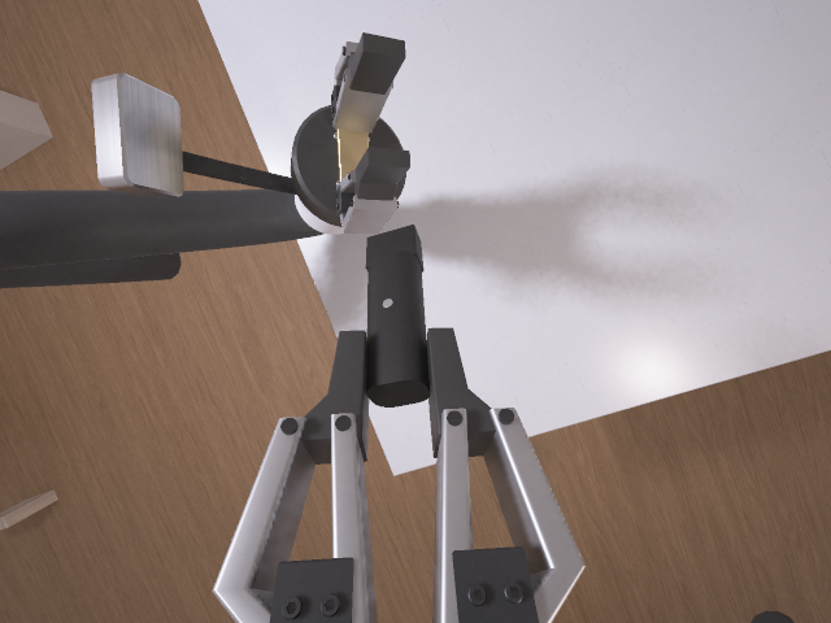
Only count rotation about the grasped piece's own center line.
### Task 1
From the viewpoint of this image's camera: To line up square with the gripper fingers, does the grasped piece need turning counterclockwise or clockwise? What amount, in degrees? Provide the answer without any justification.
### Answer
19 deg clockwise
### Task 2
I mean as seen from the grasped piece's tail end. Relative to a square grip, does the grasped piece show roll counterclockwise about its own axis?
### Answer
Yes
